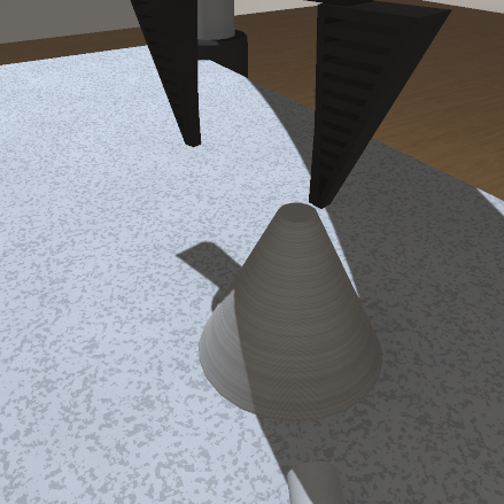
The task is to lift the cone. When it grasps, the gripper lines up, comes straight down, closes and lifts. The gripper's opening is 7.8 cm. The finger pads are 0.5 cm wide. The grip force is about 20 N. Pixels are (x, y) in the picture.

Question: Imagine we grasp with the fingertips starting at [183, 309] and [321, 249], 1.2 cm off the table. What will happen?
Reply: A finger catches its edge, and pushes it aside.
